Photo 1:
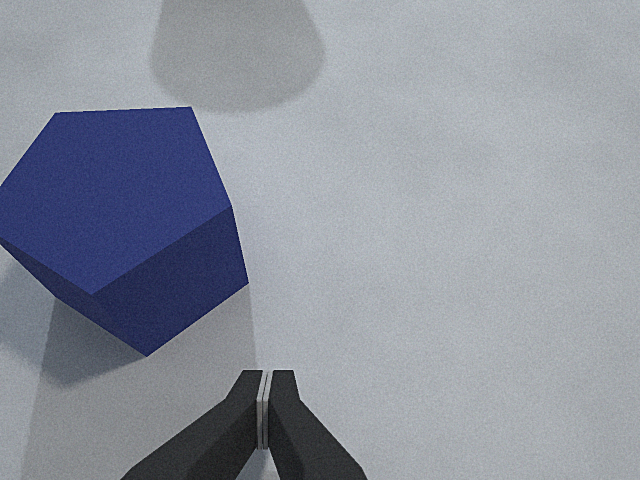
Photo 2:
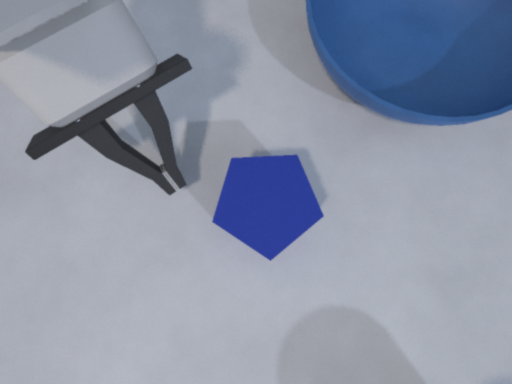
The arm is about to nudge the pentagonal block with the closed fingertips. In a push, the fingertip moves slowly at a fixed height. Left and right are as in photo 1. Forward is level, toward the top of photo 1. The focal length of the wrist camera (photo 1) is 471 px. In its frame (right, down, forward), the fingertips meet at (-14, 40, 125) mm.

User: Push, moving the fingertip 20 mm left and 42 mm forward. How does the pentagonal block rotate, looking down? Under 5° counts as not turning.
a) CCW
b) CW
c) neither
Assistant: a

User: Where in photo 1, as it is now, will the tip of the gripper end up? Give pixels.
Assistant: (212, 255)

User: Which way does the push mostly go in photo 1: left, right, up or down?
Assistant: up

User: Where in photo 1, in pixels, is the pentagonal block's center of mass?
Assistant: (136, 227)
